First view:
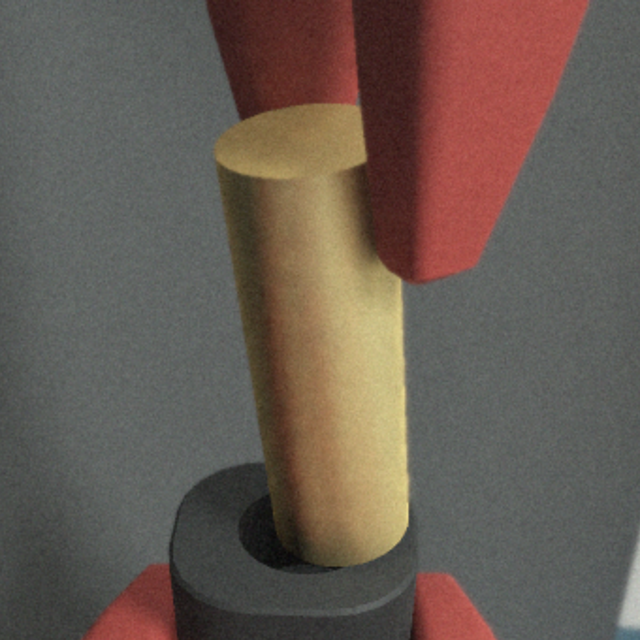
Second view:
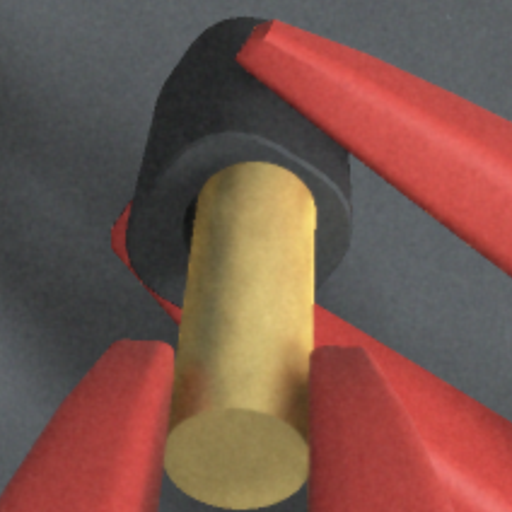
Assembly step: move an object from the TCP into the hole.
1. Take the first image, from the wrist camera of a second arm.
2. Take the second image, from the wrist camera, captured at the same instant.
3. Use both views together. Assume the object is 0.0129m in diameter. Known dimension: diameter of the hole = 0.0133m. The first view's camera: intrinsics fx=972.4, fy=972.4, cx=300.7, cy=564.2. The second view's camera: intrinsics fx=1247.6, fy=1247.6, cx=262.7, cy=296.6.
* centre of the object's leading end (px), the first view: (341, 519)
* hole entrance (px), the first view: (306, 528)
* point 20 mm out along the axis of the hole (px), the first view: (308, 343)
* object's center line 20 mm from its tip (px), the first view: (323, 340)
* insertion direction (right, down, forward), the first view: [0.00, 0.74, 0.67]
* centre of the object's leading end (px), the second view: (255, 211)
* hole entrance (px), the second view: (241, 230)
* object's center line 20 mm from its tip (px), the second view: (246, 334)
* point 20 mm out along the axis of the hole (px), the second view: (232, 334)
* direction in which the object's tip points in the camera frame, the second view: [0.04, -0.64, 0.76]
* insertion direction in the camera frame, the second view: [0.03, -0.55, 0.83]
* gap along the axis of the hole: 0.9 mm
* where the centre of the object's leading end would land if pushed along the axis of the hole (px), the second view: (256, 207)
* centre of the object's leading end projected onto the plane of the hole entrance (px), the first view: (341, 526)
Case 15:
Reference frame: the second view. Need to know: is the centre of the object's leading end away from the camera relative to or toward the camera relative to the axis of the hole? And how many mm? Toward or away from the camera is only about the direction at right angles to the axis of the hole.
toward, 3.1 mm
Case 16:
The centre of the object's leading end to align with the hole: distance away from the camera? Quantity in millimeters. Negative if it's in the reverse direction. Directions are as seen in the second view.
3.1
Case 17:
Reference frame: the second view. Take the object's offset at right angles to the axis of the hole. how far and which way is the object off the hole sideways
1.4 mm right
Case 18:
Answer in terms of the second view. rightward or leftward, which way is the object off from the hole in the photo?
rightward
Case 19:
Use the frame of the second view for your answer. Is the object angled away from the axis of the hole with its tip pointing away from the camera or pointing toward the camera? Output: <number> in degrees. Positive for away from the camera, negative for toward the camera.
-7
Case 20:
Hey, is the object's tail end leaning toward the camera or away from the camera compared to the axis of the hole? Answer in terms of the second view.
away
